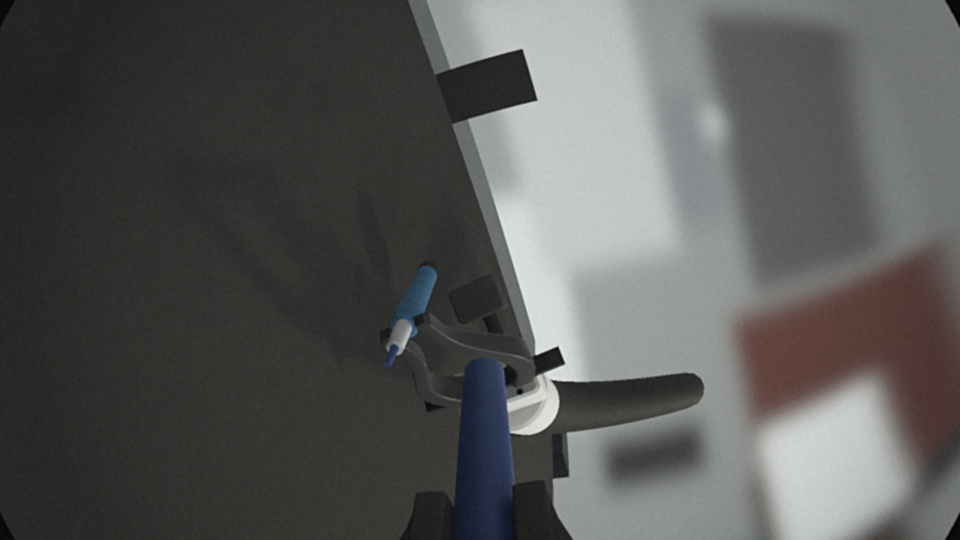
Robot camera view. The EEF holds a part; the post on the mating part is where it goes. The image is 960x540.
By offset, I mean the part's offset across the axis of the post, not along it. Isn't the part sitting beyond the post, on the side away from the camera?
No

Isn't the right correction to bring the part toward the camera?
No

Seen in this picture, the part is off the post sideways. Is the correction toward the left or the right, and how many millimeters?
Toward the left, 30.6 mm

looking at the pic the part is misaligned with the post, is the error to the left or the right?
to the right

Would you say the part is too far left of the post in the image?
No
